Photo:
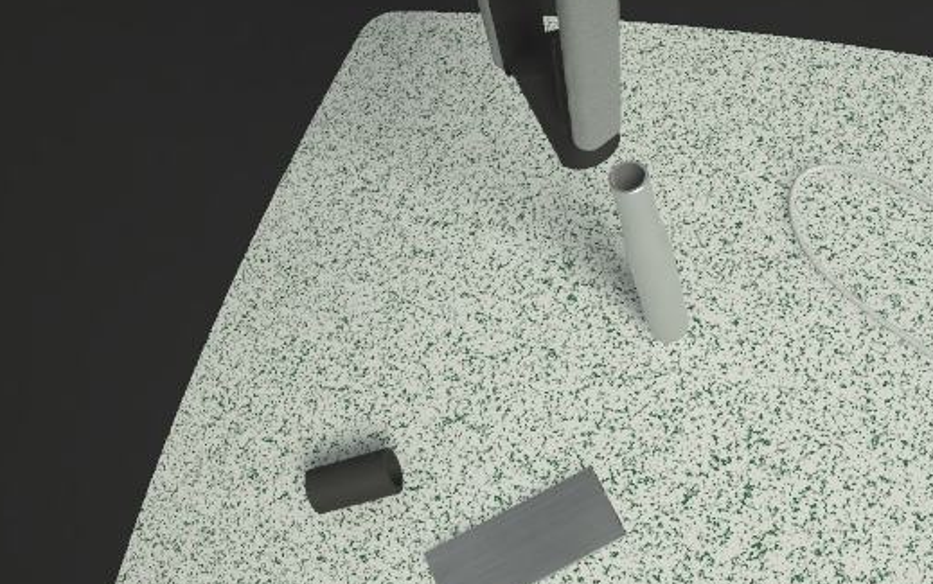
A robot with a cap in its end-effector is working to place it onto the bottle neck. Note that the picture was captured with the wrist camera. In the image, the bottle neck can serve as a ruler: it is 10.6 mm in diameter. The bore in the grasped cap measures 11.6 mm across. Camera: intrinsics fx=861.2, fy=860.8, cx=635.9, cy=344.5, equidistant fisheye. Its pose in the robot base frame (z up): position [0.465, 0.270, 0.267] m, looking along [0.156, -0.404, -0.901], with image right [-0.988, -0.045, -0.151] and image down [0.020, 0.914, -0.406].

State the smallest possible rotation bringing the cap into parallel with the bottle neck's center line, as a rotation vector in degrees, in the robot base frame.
[-9, -10, 0]
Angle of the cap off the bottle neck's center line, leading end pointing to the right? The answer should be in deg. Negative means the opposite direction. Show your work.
Leading end at [589, 146]
30 mm back along its center line: [543, 55]
If it were straight, that would be at [562, 66]
The difference has a component of 16.4 px to the left
At about 4.51 px/mm, that's 16.4 / 4.51 = 3.6 mm
Its top leans asin(3.6 / 30) = 7° that way, so its leading end points to the right
=> +7
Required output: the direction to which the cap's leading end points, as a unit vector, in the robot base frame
[-0.18, 0.16, -0.97]
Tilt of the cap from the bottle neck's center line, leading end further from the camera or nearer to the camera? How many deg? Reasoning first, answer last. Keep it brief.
If it were straight, the cap would be seen about 39° from end-on
It's seen about 52° from end-on
Its top leans 52 - 39 = 13° further from the camera, so its leading end points nearer to the camera
=> nearer, 13 deg
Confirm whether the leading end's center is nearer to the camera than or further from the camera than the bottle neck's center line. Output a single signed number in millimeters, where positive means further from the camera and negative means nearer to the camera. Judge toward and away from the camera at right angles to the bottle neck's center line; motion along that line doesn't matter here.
+3.3
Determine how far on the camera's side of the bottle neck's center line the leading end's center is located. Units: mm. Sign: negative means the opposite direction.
-3.3
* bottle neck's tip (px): [628, 176]
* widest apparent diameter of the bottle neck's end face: 41 px
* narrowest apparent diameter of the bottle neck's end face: 33 px
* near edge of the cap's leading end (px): [594, 167]
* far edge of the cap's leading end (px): [584, 127]
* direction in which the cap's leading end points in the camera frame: [0.31, 0.54, 0.78]
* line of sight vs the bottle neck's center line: 37 deg
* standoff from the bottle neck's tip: 12.0 mm
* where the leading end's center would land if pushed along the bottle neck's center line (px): [598, 174]
